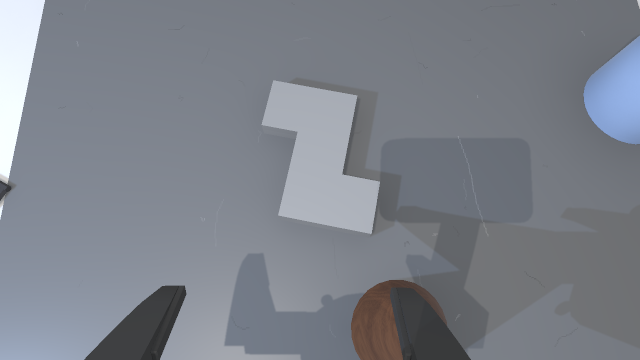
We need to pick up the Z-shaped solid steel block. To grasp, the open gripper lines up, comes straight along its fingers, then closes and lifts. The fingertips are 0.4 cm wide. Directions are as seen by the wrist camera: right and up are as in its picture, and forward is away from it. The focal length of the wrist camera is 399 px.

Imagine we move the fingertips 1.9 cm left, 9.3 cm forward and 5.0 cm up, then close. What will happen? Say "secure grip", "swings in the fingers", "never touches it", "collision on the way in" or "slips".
collision on the way in

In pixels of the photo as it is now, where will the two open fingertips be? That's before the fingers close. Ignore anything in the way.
[207, 158] and [329, 160]

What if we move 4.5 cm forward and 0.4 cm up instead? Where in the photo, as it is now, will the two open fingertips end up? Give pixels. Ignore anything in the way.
[219, 252] and [372, 253]

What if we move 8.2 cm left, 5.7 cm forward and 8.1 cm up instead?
[57, 90] and [201, 92]
